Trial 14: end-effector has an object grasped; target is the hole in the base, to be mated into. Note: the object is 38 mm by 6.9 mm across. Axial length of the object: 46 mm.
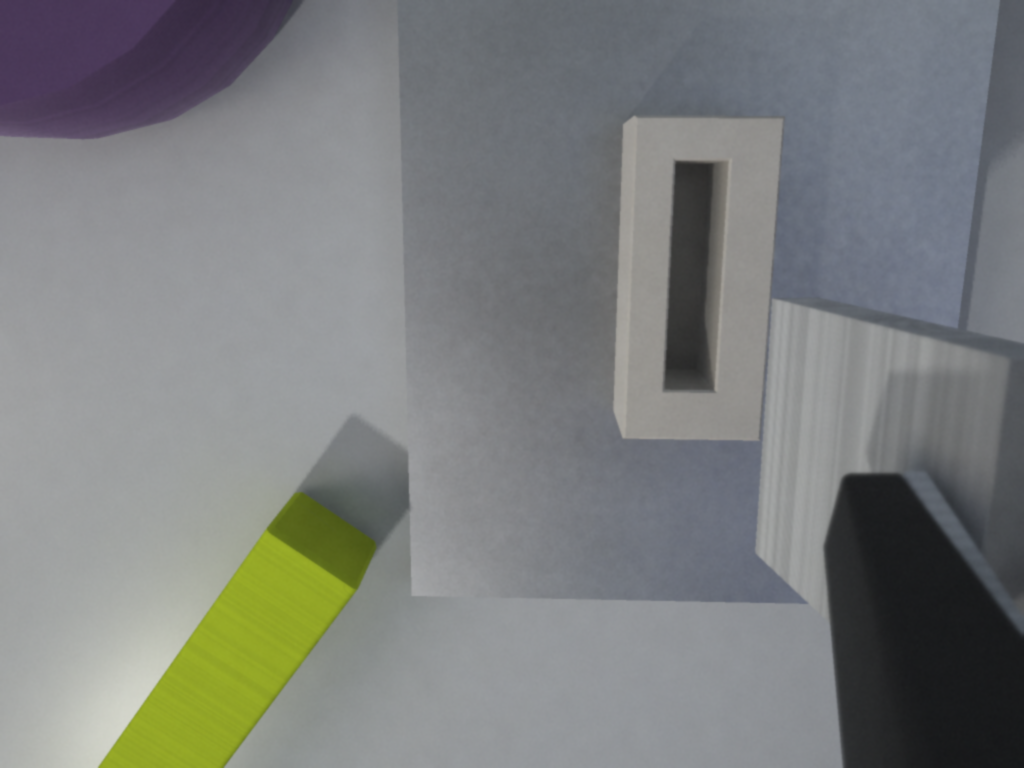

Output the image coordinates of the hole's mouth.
(696, 279)
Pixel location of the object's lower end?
(785, 428)
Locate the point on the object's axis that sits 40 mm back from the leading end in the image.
(974, 535)
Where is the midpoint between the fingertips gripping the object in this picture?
(952, 508)
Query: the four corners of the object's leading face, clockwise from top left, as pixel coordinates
(771, 298), (817, 297), (798, 549), (754, 552)
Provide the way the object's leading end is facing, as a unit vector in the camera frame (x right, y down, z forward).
[-0.15, -0.21, 0.97]
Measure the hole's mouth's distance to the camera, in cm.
15.1 cm
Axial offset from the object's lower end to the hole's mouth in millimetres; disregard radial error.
Hard to tell when looking along the axis: probably 19 to 35 mm. A side view would help.
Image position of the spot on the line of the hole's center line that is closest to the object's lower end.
(735, 301)
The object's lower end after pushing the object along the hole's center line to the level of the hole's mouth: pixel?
(737, 381)
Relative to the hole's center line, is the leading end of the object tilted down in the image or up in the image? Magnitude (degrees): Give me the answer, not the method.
down, 1°
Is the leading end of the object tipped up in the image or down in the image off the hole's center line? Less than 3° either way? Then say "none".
none
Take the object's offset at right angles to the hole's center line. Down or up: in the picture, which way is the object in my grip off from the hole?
down
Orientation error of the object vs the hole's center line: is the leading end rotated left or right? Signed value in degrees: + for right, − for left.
-11
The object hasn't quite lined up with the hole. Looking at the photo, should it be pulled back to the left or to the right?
It should be pulled back to the left.
